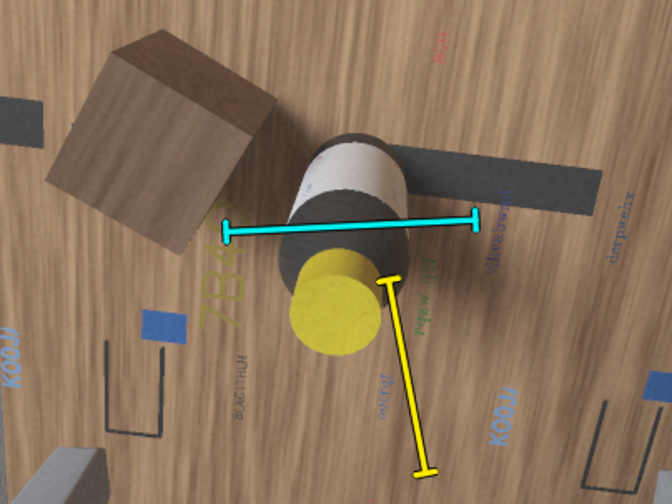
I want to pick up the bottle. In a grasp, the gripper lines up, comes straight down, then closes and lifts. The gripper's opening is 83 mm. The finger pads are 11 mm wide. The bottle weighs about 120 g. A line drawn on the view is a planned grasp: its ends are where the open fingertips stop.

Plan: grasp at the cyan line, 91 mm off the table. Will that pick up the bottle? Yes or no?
No
